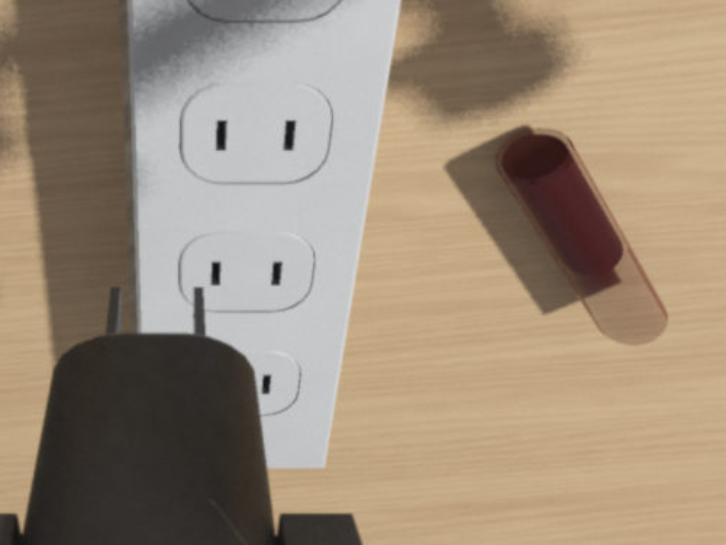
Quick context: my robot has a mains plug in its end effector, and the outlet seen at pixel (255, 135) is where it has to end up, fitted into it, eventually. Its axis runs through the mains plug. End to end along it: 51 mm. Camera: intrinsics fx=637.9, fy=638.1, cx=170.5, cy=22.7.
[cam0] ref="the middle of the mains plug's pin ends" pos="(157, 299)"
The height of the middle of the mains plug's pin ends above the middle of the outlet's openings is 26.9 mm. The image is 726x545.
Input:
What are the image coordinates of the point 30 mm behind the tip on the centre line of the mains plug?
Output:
(151, 515)
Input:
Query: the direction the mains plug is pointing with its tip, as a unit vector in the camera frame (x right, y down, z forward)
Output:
[0.00, -0.42, 0.91]
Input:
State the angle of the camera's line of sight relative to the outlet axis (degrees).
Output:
35 degrees
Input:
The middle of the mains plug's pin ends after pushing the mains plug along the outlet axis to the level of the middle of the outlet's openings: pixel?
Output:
(160, 187)
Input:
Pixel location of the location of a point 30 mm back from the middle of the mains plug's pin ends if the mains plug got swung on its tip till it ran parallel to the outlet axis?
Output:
(152, 515)
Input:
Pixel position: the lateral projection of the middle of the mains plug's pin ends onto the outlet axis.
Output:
(277, 241)
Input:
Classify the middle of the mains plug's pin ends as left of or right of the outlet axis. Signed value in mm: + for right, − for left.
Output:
-18.9
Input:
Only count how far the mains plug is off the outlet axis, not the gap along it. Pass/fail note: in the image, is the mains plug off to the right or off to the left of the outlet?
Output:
Off to the left
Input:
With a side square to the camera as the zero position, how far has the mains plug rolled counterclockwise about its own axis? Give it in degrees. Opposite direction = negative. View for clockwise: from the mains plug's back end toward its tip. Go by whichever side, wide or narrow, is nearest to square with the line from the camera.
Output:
+2
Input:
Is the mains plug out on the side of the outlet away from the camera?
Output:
Yes
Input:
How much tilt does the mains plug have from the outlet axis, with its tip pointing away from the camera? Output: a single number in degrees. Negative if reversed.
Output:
0
